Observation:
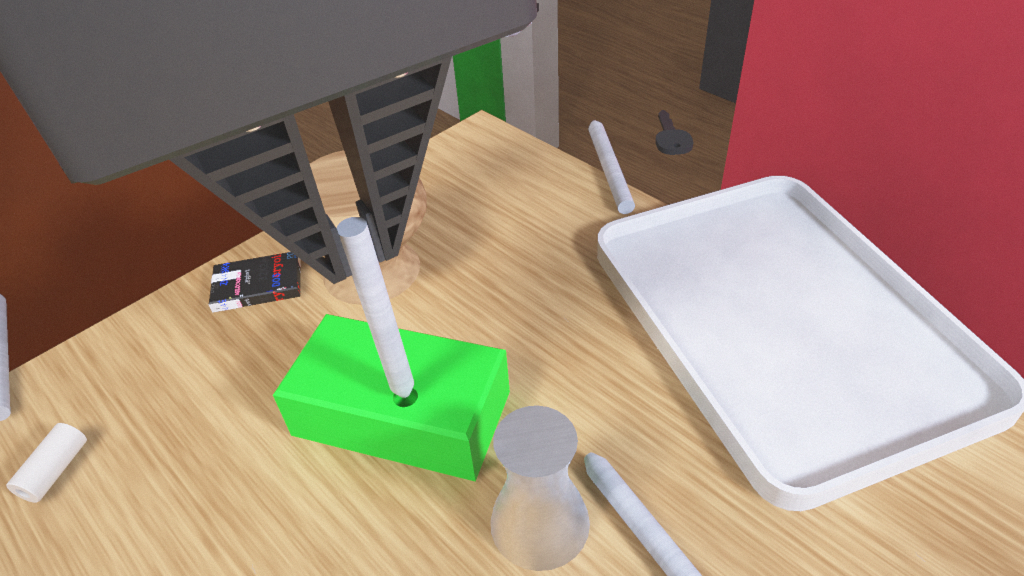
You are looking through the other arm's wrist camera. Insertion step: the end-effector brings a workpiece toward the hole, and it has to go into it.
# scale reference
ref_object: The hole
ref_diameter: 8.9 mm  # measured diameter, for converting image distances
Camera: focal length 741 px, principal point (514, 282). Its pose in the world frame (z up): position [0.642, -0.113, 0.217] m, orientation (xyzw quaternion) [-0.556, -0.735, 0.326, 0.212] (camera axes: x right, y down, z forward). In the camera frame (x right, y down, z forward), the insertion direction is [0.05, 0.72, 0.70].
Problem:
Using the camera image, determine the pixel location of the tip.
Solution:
(404, 393)

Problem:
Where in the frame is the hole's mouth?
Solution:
(405, 396)

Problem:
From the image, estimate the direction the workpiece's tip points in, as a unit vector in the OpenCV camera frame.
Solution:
[0.09, 0.70, 0.71]

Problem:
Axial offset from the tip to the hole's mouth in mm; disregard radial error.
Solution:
1 mm

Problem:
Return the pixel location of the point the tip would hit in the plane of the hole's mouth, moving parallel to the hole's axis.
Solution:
(405, 395)

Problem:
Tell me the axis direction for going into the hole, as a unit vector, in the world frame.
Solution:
[0.00, 0.00, -1.00]

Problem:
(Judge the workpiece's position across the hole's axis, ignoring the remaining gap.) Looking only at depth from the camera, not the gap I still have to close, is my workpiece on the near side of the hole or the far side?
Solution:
It's on the far side.

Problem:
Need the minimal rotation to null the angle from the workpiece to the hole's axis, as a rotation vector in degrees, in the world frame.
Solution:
[-2, -2, 0]

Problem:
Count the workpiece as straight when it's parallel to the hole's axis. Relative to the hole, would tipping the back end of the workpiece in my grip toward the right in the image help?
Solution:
Yes

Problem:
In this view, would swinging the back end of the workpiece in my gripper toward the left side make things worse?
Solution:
Yes

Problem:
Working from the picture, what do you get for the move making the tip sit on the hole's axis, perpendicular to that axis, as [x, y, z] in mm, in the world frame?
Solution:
[0.6, 0.3, 0.0]

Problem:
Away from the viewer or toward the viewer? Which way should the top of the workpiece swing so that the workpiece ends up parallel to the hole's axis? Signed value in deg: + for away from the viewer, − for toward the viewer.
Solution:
0
